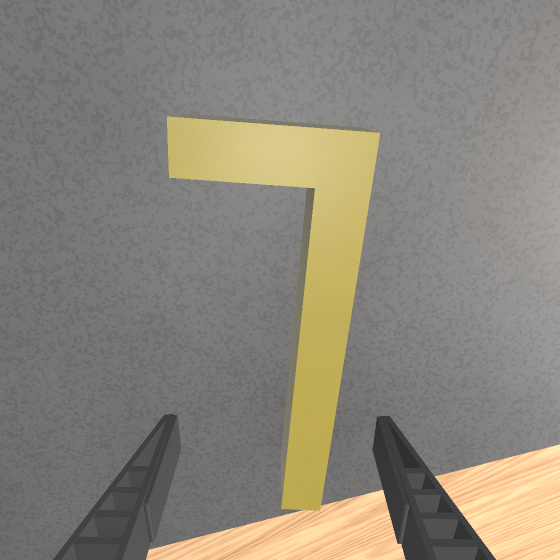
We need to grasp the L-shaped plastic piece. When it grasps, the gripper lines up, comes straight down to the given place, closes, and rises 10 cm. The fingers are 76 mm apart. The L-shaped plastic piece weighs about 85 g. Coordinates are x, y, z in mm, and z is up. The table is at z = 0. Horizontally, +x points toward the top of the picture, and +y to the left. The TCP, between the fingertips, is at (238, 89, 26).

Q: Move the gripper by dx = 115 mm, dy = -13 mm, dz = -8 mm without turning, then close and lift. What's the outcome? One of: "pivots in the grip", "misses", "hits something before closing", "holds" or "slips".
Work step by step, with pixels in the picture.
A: Open fingertips: (192, 111) and (448, 114)
Their height above the table: 18 mm
Way in: a finger hits the L-shaped plastic piece at (183, 117).
Answer: hits something before closing

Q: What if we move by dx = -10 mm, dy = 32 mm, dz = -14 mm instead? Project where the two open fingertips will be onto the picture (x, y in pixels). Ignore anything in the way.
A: (114, 424) and (290, 426)

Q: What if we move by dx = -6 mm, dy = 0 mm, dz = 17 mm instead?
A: (170, 477) and (382, 479)

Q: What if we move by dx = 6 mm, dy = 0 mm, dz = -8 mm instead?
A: (182, 406) and (371, 408)

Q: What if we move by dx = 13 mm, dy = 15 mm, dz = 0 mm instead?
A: (136, 405) and (337, 406)

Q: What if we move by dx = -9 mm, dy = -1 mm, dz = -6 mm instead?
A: (188, 438) and (372, 439)

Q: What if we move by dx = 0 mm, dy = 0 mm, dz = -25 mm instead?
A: (192, 389) and (362, 391)
